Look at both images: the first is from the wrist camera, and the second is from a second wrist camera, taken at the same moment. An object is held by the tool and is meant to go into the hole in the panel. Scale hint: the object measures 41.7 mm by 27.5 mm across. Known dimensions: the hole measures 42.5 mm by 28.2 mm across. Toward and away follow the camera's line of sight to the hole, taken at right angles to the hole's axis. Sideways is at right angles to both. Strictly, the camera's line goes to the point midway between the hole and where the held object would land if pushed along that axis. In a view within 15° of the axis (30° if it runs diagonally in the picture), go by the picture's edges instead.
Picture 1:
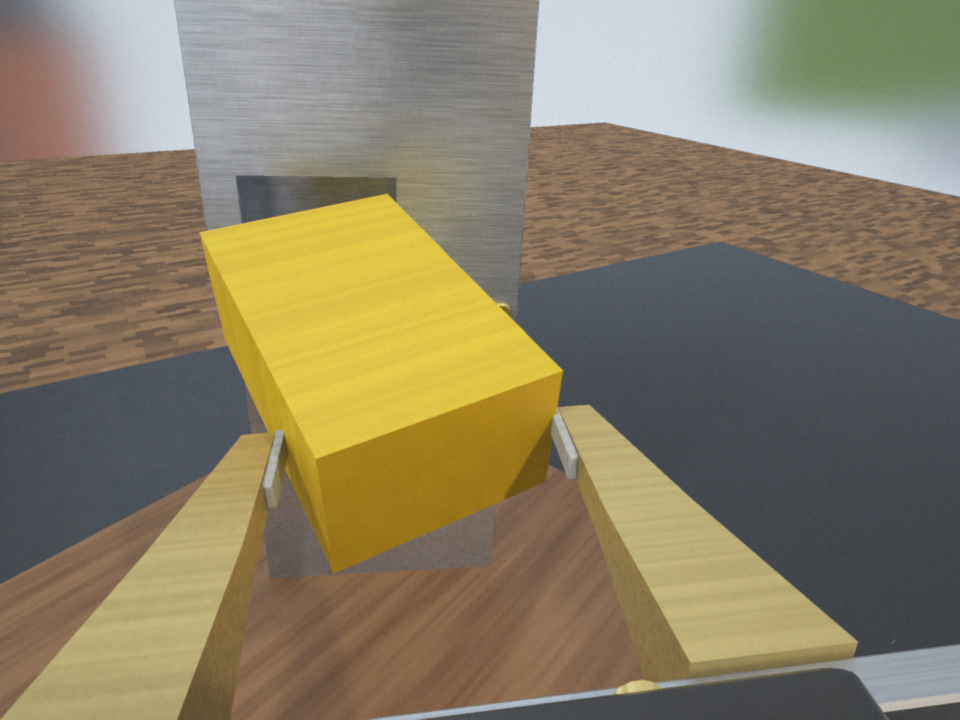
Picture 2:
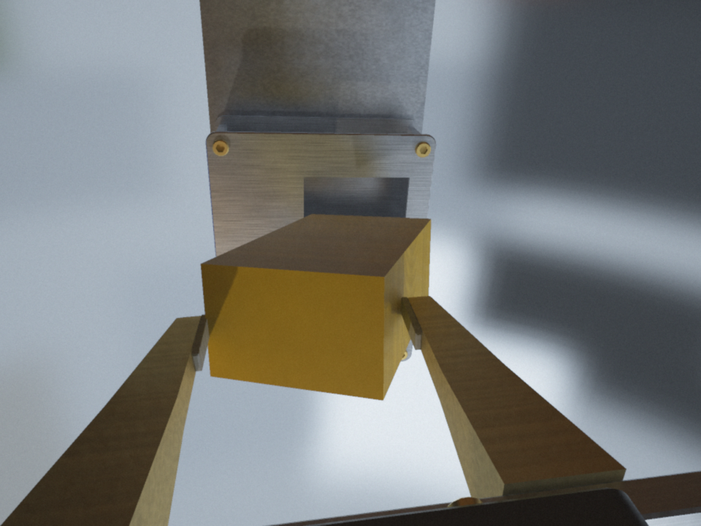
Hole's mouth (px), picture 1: [320, 227]
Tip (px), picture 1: [306, 266]
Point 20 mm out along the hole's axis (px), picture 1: [313, 250]
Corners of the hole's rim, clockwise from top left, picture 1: [235, 175], [396, 177], [397, 275], [247, 275]
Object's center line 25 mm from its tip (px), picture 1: [346, 324]
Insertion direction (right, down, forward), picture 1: [-0.12, -0.45, 0.88]
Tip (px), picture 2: [369, 255]
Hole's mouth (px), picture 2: [355, 210]
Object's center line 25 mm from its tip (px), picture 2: [348, 275]
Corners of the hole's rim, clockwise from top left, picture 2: [303, 177], [409, 177], [403, 241], [303, 242]
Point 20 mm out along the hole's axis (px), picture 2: [362, 230]
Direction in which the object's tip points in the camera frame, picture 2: [0.28, -0.25, 0.93]
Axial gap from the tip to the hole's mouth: 37.9 mm
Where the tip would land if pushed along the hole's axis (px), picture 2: [355, 215]
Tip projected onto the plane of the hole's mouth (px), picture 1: [319, 220]

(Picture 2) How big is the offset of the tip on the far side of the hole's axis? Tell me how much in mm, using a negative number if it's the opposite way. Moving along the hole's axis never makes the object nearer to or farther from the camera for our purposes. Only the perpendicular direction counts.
+1.8

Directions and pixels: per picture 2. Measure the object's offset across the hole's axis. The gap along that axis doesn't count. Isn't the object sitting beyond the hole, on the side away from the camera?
Yes

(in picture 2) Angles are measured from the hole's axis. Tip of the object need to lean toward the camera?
Yes

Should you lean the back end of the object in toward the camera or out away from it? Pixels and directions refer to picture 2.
away

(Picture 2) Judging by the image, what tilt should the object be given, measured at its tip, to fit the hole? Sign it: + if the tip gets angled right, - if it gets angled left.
-18°

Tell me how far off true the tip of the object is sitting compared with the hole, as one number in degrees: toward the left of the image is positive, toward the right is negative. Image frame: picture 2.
-18°

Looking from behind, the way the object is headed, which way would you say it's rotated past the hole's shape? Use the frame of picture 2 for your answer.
Counterclockwise.

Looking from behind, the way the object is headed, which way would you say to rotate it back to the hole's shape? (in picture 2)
Clockwise.

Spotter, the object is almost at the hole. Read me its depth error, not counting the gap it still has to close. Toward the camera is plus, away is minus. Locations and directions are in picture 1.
+1.8 mm

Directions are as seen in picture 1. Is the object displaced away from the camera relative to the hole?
No
